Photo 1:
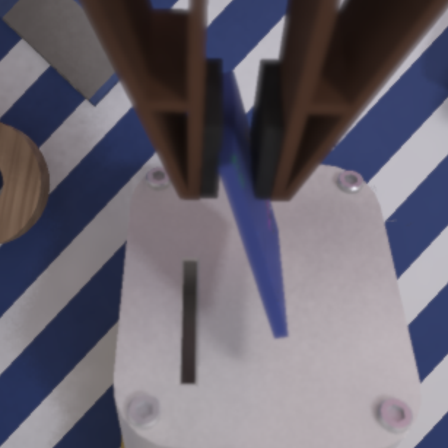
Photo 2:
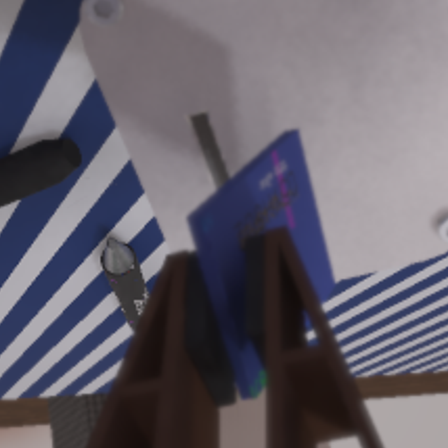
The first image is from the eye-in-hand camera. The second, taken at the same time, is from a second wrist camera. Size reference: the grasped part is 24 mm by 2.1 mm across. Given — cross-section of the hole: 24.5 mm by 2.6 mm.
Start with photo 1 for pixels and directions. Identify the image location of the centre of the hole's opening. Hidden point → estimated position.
(189, 316)
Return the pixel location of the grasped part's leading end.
(276, 280)
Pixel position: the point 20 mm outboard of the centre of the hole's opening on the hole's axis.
(190, 252)
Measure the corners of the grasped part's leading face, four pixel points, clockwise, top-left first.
(266, 232), (278, 229), (288, 337), (274, 339)
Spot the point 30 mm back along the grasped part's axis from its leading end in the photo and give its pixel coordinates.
(230, 126)
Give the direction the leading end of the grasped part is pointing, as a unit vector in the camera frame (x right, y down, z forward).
[0.28, 0.77, 0.58]
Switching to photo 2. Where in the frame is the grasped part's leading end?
(311, 209)
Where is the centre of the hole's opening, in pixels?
(222, 184)
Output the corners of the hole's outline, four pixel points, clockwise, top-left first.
(188, 117), (205, 113), (253, 245), (238, 248)
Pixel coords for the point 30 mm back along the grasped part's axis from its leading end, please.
(228, 304)
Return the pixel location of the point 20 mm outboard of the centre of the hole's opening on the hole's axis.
(214, 253)
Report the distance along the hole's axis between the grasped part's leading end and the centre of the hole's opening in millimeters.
14 mm
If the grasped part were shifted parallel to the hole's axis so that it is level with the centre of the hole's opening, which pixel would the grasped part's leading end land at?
(309, 165)
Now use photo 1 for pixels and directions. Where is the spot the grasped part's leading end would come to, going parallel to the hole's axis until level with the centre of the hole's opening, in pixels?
(268, 321)
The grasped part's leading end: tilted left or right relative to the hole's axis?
Right
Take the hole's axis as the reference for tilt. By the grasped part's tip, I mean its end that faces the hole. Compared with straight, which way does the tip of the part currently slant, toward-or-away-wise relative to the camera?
Toward the camera
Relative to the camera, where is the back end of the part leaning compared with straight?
Away from the camera
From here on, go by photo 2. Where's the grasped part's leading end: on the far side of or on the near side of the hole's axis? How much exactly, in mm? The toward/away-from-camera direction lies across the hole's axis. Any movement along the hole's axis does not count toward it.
Near side, 4 mm
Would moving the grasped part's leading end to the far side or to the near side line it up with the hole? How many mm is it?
Far side, 4 mm
